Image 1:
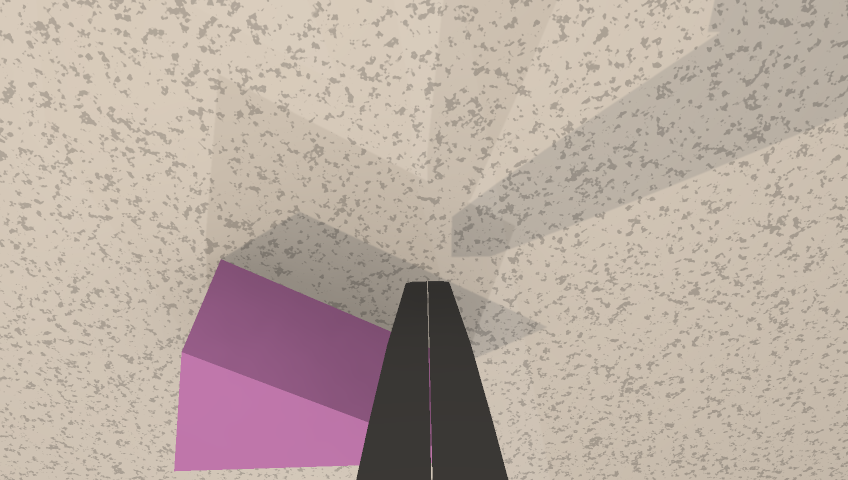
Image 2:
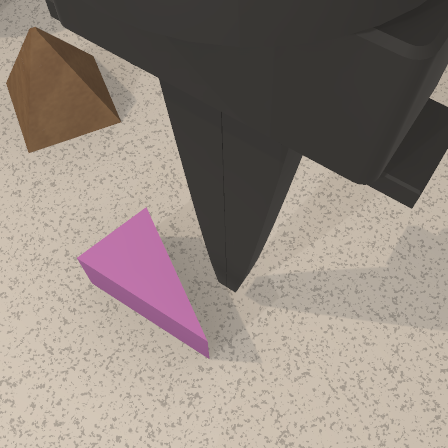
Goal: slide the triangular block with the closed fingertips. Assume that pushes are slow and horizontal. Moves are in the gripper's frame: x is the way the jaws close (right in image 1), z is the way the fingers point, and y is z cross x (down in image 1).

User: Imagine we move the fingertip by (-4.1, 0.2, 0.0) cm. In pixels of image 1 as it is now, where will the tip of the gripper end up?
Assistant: (214, 309)

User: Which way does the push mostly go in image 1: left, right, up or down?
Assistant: left

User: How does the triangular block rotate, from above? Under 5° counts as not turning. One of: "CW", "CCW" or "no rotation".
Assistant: CCW
